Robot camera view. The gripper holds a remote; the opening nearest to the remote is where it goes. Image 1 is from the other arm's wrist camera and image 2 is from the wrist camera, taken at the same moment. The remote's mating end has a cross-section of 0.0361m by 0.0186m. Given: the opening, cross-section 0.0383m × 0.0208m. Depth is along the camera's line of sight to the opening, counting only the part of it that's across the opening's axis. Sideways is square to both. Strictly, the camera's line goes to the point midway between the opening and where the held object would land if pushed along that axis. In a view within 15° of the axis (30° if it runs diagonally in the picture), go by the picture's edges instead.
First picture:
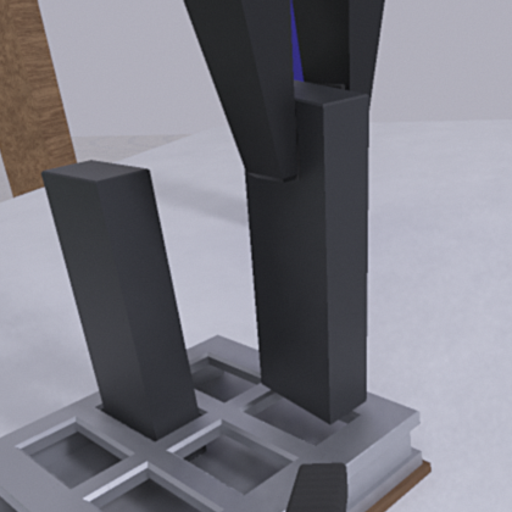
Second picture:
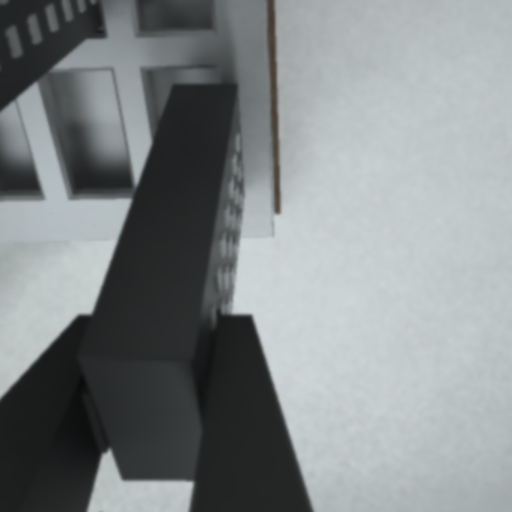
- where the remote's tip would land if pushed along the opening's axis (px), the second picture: (212, 138)
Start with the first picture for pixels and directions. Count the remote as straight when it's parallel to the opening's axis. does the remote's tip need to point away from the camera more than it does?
no
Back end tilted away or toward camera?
toward
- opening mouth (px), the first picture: (298, 411)
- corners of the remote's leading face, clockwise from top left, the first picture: (263, 385), (297, 366), (364, 402), (330, 425)
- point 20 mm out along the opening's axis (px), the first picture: (291, 363)
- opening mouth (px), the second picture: (188, 136)
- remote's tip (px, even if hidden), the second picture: (211, 142)
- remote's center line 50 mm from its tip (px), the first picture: (308, 270)
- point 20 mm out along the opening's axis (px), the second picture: (179, 160)
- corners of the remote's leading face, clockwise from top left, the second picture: (175, 84), (236, 85), (242, 193), (189, 193)
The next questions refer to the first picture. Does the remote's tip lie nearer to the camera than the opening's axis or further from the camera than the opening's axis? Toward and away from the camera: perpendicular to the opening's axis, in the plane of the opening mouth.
further
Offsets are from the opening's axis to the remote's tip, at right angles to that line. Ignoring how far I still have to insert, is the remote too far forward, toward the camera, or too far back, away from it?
It's too far back.
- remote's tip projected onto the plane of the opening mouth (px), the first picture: (314, 403)
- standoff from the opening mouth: 4 mm
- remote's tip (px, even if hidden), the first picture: (313, 393)
